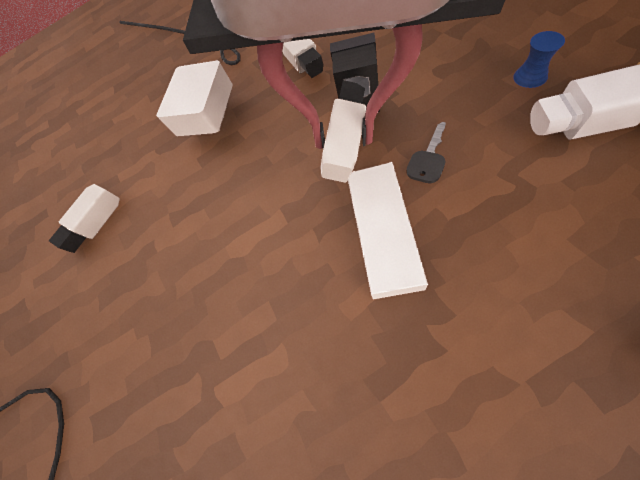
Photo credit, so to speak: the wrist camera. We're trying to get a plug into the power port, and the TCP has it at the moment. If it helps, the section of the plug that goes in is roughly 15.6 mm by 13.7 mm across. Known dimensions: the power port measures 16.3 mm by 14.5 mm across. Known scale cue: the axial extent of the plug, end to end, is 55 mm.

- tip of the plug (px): (352, 92)
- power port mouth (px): (357, 88)
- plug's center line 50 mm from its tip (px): (337, 164)
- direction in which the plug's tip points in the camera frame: [0.19, -0.94, 0.28]
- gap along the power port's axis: 7.9 mm
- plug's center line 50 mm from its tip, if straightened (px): (357, 159)
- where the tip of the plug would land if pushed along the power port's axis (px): (351, 83)

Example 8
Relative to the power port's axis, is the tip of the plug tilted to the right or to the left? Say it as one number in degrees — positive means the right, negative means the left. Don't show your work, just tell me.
13.3

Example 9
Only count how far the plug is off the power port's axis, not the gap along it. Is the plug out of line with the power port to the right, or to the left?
left

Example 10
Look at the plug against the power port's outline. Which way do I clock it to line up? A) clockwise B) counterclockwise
B

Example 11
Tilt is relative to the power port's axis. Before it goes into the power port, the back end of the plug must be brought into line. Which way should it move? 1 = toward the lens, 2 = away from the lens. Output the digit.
1

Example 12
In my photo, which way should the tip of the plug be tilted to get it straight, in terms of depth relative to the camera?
Away from the camera

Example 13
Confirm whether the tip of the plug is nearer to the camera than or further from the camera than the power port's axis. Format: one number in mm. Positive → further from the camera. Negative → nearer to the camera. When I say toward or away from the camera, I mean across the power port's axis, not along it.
-4.6

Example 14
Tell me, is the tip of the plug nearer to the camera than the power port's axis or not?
yes
